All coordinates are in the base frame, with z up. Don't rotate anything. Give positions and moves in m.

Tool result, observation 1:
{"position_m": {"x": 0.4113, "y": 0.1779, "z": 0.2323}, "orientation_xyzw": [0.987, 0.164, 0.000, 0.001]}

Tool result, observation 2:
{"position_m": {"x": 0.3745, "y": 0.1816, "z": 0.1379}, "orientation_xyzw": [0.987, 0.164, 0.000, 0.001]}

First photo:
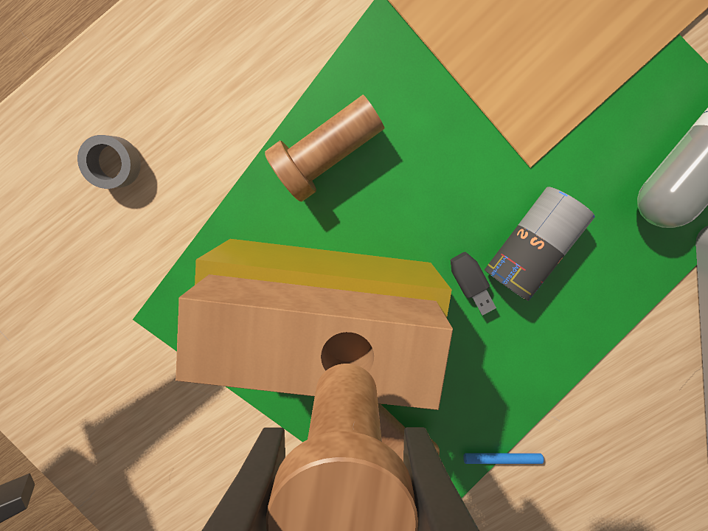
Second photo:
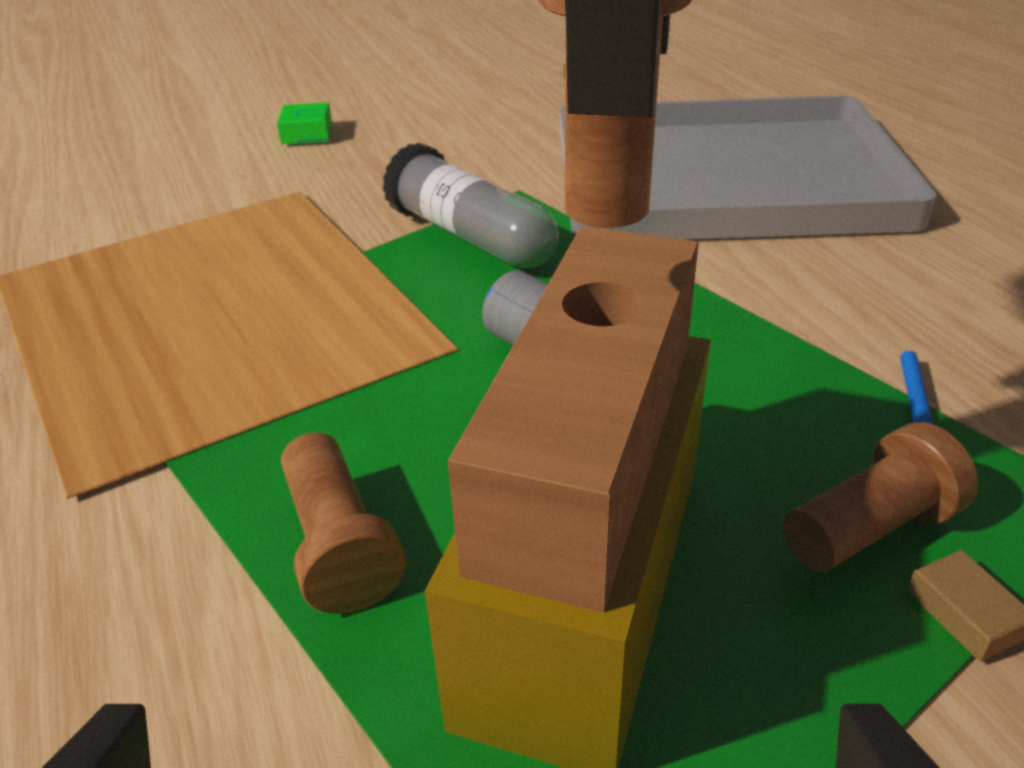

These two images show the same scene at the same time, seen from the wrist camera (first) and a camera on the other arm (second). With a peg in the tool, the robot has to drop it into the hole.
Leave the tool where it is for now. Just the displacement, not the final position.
{"x": 0.0000, "y": 0.0000, "z": 0.0000}
